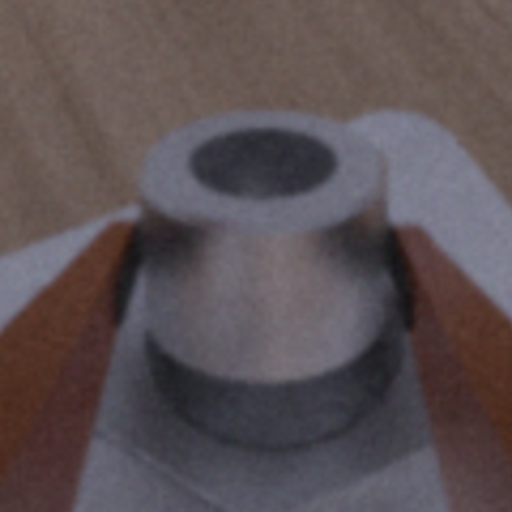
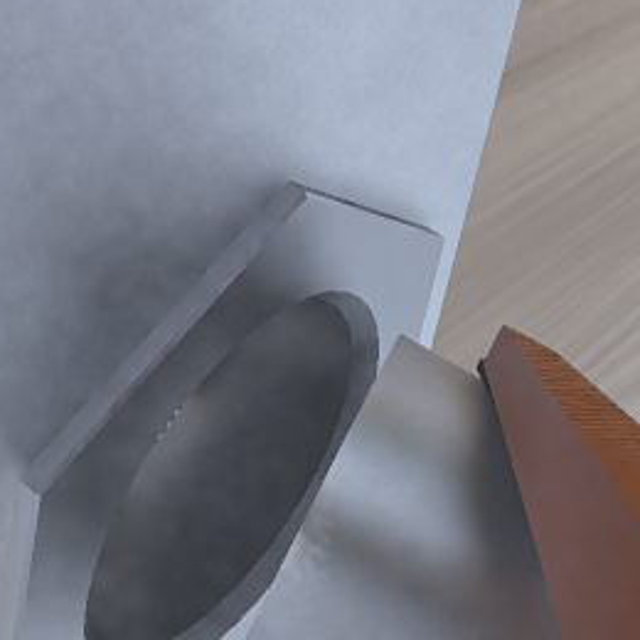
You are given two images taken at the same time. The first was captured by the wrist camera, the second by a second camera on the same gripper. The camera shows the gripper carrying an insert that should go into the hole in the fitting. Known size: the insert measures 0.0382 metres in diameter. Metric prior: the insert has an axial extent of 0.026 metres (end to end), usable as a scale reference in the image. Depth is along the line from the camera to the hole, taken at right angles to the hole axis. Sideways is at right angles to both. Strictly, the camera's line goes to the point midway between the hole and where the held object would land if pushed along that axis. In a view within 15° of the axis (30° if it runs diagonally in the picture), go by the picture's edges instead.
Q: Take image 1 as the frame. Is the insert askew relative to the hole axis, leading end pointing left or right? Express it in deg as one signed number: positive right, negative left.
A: -1

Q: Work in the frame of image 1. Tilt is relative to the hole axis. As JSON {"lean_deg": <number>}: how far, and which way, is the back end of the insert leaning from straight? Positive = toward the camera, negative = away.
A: {"lean_deg": -21}

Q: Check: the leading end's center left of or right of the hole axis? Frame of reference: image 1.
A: Left
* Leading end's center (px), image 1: (265, 306)
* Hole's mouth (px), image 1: (274, 332)
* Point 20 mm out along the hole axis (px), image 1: (271, 260)
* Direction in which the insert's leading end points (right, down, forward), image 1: [0.02, 0.91, 0.42]
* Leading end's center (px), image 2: (309, 516)
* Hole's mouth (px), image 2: (245, 486)
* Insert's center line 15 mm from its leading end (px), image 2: (451, 603)
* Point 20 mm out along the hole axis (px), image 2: (410, 617)
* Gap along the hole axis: 7 mm
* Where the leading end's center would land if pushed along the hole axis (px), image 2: (254, 473)
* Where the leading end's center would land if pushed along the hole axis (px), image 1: (266, 330)
